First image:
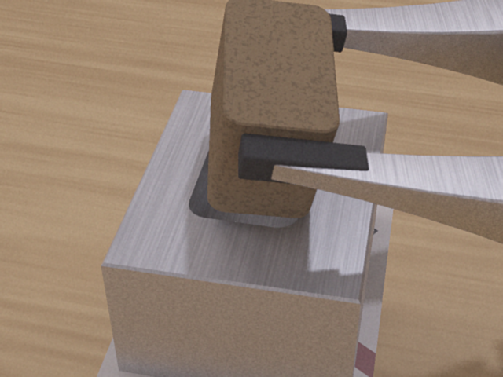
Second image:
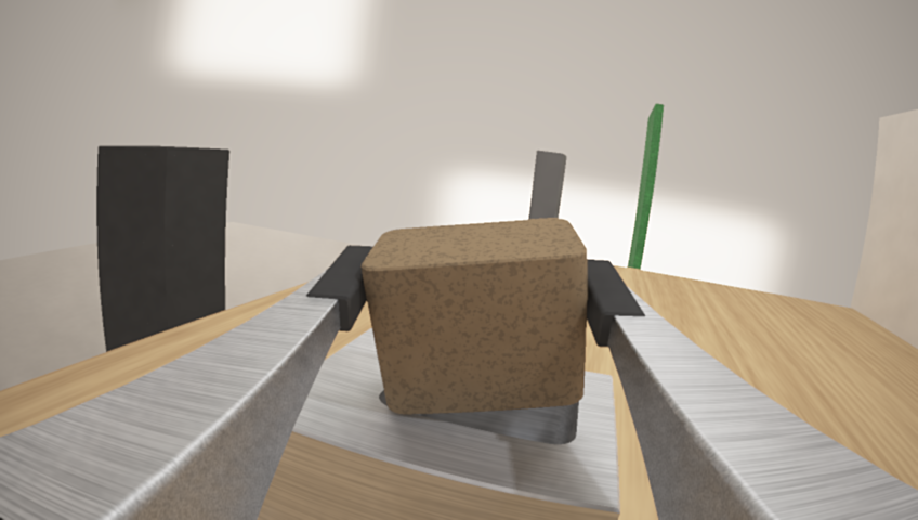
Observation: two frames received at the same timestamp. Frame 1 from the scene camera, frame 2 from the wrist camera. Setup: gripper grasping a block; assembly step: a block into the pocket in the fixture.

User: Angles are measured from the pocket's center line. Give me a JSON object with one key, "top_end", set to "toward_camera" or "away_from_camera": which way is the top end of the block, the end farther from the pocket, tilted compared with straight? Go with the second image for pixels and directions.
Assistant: {"top_end": "toward_camera"}

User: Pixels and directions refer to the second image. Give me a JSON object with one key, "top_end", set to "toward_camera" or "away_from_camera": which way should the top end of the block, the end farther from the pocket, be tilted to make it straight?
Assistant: {"top_end": "away_from_camera"}

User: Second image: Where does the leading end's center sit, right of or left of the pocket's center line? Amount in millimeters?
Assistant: left, 1 mm

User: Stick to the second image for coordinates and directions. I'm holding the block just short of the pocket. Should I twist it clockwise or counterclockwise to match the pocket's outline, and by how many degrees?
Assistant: Clockwise, 12.5 degrees.

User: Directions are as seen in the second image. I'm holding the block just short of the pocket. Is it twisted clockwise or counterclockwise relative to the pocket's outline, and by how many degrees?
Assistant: Counterclockwise, 12.5 degrees.

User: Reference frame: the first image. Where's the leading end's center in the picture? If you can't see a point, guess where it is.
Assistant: (258, 150)

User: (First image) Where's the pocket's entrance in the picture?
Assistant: (256, 166)

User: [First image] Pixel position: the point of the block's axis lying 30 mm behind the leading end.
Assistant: (275, 79)

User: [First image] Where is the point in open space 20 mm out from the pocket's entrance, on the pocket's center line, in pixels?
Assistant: (256, 112)

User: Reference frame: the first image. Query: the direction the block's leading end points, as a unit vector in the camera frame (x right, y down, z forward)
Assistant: [-0.15, 0.61, 0.78]

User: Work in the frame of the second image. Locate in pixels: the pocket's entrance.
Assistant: (483, 398)

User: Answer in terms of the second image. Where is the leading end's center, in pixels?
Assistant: (485, 377)

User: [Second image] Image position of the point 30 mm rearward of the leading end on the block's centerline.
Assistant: (476, 270)

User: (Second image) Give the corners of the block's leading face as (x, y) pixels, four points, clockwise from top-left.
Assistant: (403, 353), (567, 343), (585, 403), (386, 414)

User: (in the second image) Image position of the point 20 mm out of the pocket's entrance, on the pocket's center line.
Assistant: (494, 328)

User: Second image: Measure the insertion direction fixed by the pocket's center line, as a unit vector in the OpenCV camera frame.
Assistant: [-0.11, 0.97, 0.20]

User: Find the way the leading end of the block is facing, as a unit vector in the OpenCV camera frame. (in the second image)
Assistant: [0.09, 0.94, 0.34]

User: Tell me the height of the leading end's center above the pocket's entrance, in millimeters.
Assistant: 6 mm

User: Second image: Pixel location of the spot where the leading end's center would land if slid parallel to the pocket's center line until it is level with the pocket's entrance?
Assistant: (481, 399)

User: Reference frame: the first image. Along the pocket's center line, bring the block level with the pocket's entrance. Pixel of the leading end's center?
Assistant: (258, 167)
